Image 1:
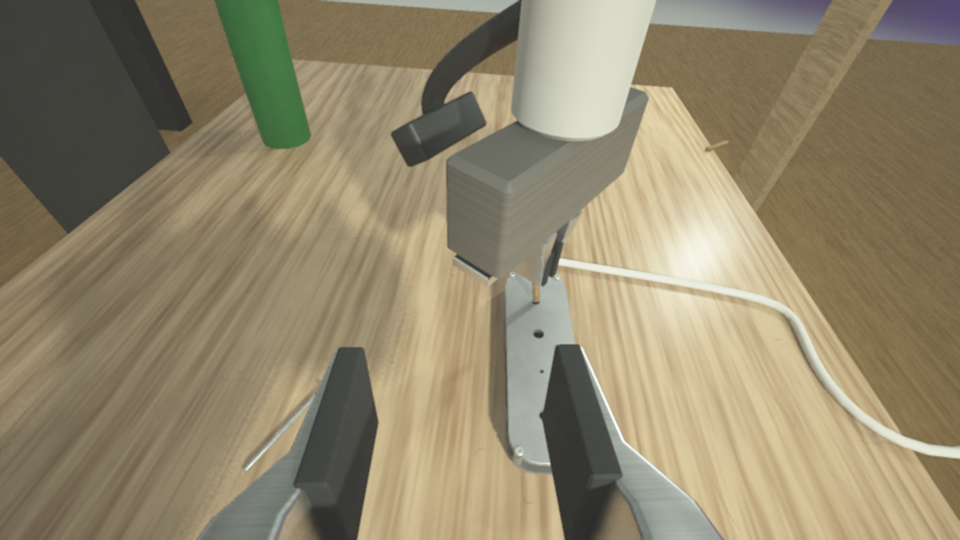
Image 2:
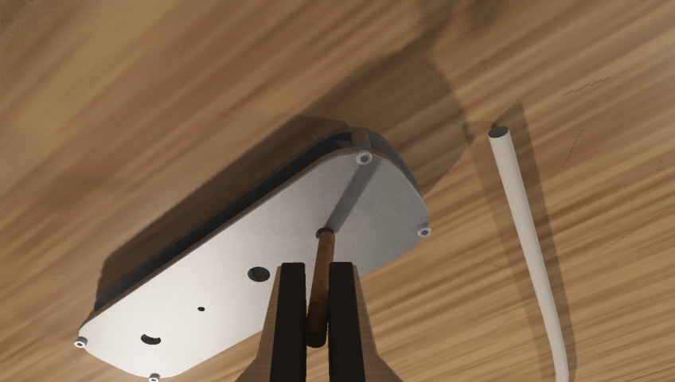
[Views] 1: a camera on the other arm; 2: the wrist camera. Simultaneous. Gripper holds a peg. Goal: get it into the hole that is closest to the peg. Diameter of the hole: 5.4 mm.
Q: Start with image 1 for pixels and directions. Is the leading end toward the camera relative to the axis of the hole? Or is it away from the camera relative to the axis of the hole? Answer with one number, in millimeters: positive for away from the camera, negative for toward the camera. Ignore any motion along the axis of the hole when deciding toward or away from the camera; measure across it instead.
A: 1

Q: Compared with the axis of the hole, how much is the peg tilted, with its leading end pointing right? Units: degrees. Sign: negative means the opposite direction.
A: 9

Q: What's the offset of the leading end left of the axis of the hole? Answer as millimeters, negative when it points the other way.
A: 0

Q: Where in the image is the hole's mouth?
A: (535, 301)

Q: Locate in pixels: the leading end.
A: (536, 299)

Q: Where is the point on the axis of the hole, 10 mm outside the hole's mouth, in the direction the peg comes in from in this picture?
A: (537, 291)

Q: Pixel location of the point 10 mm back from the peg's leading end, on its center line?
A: (536, 289)

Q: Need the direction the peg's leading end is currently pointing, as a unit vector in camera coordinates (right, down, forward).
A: [0.12, 0.71, 0.69]

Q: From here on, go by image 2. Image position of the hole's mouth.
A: (325, 234)

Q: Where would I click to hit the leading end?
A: (327, 238)

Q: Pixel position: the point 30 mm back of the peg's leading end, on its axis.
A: (318, 310)

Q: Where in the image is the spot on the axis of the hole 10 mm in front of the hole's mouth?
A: (326, 257)

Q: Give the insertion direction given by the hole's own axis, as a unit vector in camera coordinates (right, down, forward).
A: [-0.04, -0.57, 0.82]

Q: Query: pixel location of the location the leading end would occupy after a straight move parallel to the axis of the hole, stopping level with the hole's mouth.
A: (327, 234)

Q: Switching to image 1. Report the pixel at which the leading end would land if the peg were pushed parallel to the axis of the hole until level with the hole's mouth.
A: (536, 301)

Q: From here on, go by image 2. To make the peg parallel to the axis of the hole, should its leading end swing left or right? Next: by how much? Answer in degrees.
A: Left, 5°

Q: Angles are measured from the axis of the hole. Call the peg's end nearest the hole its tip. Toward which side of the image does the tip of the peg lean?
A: Right

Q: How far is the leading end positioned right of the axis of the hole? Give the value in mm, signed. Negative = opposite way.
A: 1
